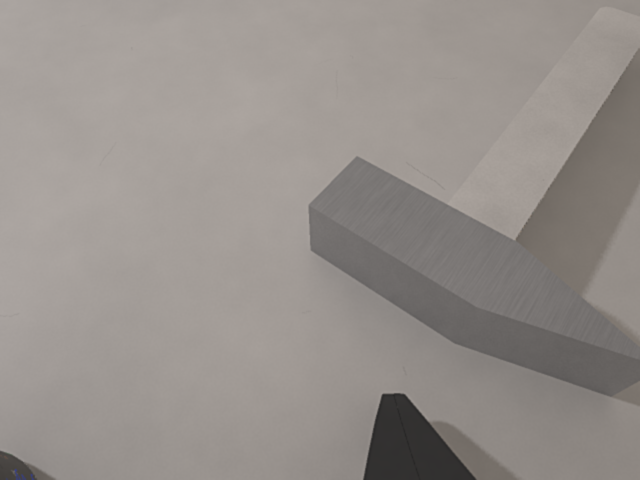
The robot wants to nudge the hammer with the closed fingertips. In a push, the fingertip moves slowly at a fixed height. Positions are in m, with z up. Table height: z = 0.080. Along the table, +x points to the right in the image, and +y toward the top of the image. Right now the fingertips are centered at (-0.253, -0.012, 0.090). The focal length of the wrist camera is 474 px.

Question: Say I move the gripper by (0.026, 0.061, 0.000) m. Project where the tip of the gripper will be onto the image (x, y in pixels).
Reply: (443, 248)

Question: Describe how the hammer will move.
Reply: It slides along with almost no turn.
